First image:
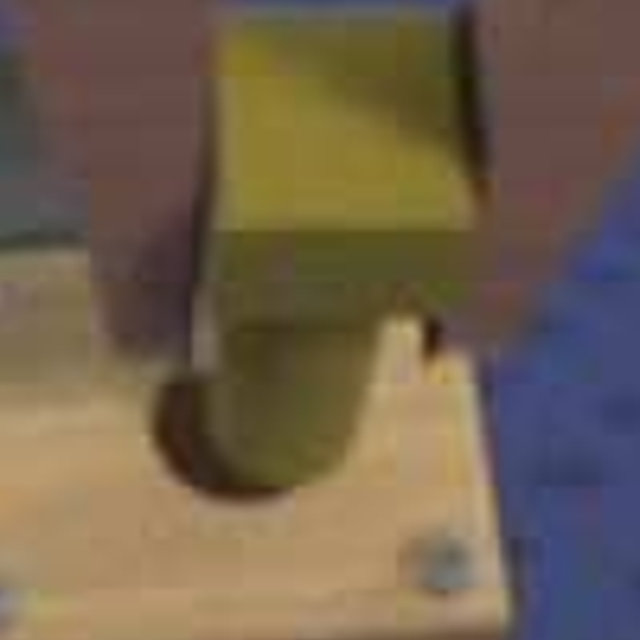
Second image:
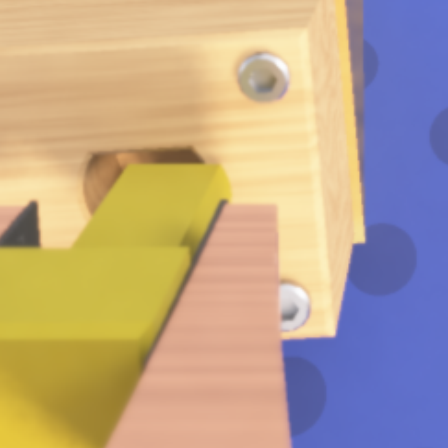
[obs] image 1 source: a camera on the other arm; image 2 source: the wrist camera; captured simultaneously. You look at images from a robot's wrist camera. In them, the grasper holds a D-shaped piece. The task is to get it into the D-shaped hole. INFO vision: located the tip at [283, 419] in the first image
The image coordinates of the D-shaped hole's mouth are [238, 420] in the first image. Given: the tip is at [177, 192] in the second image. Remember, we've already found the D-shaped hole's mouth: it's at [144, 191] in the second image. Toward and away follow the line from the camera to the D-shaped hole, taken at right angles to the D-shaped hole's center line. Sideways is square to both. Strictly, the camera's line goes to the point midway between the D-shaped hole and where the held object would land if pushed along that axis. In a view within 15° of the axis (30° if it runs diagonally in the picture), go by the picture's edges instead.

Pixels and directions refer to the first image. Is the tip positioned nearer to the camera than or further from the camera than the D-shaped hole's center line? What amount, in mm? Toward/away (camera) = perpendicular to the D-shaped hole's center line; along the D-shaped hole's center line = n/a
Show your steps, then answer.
The first image: tip at [283, 419], D-shaped hole at [238, 420]
The second image: tip at [177, 192], D-shaped hole at [144, 191]
Let g be the gap along the axis, d the offset away from the first image's camera, and s the offset to the right in the first image
s ≈ 4.0 mm
In the first image it looks 0.6 mm out along the axis: 0.45 g + 0.89 d - 0.01 s = 0.6
In the second image it looks -1.9 mm out along the axis: 0.44 g - 0.83 d - 0.34 s = -1.9
Solving: g = 0.1 mm, d = 0.7 mm
So: 0.7 mm further
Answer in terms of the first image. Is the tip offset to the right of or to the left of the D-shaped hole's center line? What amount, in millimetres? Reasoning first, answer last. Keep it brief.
Tip at [283, 419], D-shaped hole at [238, 420]
Gap along the axis ≈ 0.1 mm
Pushed straight in, it lands at [283, 419]
Its miss has a component of 44.3 px to the right
Scale that way ≈ 11.05 px/mm
Offset = 44.3 / 11.05 = 4.0 mm
So: 4.0 mm right
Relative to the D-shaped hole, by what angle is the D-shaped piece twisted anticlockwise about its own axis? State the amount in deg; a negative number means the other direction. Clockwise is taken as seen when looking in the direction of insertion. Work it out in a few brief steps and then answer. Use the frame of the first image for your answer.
Across its tip, its midline runs from [214, 420] to [352, 417]
Matched to the D-shaped hole, that would run from [214, 424] to [352, 414]
So it's rolled about 3° clockwise
So: -3
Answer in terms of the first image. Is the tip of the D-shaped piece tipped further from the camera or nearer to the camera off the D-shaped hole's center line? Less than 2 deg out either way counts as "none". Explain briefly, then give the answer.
If it were straight, the D-shaped piece would be seen about 27° from end-on
It's seen about 27° from end-on
Its back end leans 27 - 27 = 0°
So: none
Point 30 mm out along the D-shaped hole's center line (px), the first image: [261, 255]
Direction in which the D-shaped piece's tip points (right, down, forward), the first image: [-0.11, 0.33, 0.94]
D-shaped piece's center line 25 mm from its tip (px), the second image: [124, 285]
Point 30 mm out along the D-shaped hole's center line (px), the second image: [71, 307]
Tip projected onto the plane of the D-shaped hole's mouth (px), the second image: [177, 191]
